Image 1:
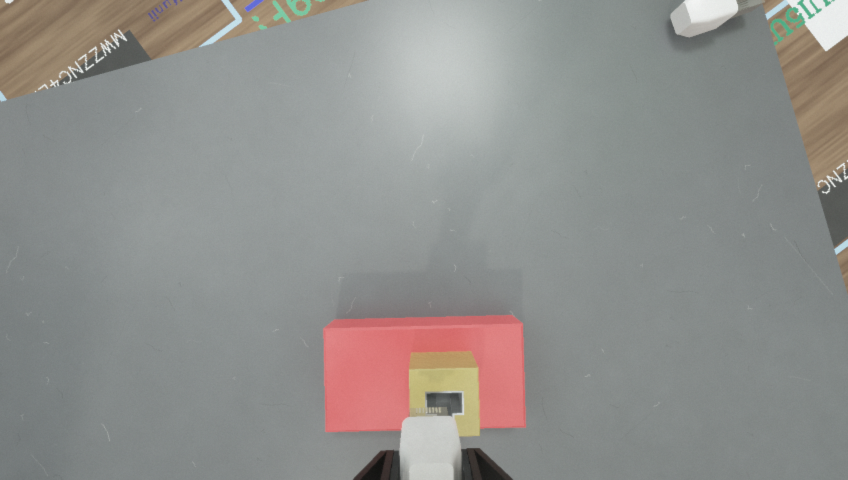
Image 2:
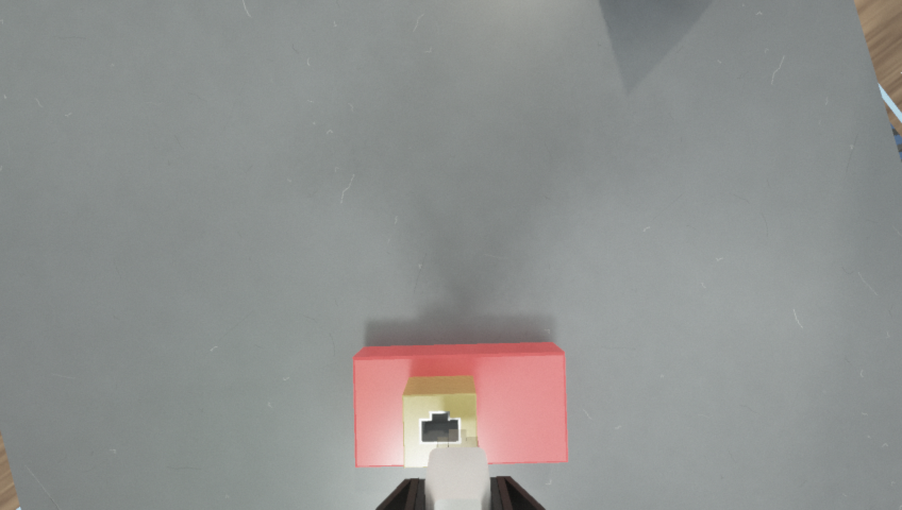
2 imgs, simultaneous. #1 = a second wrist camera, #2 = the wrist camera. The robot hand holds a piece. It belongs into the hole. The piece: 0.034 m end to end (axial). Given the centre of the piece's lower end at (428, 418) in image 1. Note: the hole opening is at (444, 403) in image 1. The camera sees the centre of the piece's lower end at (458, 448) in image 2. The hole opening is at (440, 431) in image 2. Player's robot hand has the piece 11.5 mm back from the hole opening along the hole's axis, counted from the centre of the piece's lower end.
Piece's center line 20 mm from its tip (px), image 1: (430, 452)
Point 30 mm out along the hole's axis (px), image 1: (450, 450)
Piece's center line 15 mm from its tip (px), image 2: (458, 475)
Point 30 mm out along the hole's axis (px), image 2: (436, 482)
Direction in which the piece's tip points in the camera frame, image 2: [0.02, 0.01, 1.00]
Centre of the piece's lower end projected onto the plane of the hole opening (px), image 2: (457, 431)
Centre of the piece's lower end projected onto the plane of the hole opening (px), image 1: (428, 402)

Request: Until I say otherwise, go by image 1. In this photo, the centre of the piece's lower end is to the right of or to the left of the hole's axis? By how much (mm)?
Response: Left, 5.5 mm

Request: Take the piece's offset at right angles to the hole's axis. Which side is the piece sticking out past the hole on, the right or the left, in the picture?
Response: left

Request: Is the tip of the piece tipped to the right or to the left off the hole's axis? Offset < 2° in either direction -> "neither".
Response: neither

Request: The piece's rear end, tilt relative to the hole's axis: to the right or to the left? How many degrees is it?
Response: Right, 1°
